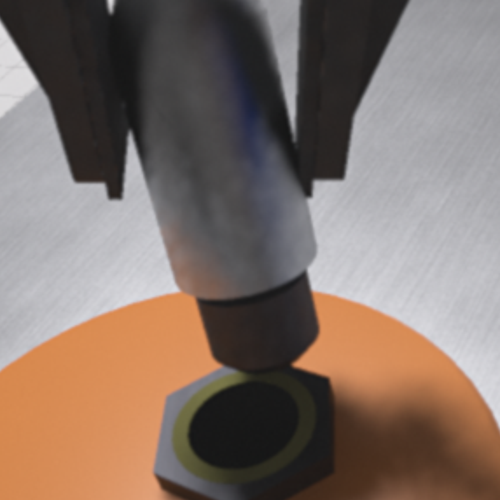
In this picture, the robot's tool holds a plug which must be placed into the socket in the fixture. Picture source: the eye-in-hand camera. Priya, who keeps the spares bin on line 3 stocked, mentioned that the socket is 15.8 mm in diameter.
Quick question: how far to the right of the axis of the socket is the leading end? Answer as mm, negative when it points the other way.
6.5
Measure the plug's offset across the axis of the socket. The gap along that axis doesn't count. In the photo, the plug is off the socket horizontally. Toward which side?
The right side
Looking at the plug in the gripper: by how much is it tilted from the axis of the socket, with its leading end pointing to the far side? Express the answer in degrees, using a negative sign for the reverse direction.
-13
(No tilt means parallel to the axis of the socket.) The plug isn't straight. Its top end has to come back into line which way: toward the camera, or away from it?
toward
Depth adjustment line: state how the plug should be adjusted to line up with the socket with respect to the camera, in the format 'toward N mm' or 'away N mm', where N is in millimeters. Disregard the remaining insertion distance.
toward 6.2 mm
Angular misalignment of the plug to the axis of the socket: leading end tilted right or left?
Left
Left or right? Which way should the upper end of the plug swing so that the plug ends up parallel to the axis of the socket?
Left
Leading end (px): (268, 353)
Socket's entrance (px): (242, 423)
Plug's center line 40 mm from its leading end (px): (196, 68)
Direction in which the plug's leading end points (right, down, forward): [0.23, 0.86, 0.46]
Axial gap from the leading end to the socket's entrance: 5.1 mm
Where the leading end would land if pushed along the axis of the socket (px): (276, 378)
